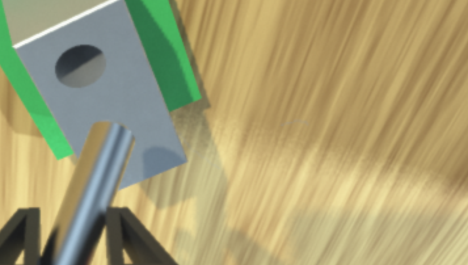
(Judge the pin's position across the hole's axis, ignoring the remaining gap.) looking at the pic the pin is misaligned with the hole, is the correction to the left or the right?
to the left
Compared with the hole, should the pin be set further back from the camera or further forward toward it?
Further back
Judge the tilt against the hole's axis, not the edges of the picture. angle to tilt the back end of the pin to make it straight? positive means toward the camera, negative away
+10°
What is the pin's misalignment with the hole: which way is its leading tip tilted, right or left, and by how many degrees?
Right, 34 degrees
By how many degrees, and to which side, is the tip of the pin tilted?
34° to the right
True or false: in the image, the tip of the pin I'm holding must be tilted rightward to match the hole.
False
